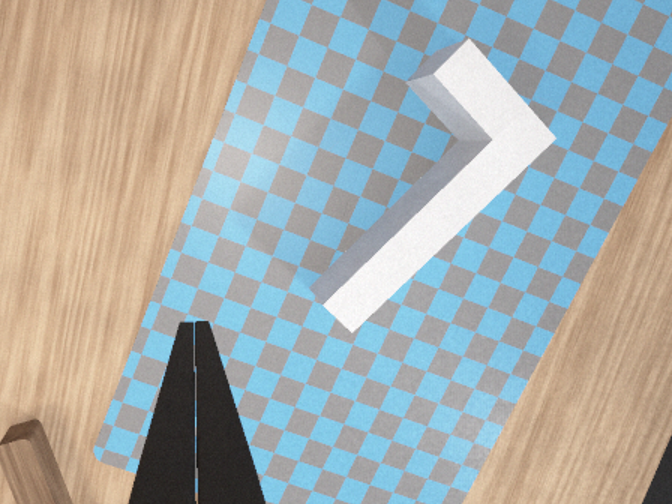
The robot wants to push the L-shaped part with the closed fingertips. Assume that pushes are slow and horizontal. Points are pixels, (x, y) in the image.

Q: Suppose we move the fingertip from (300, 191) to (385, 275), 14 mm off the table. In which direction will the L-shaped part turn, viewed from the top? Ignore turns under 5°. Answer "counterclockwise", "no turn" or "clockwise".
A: counterclockwise
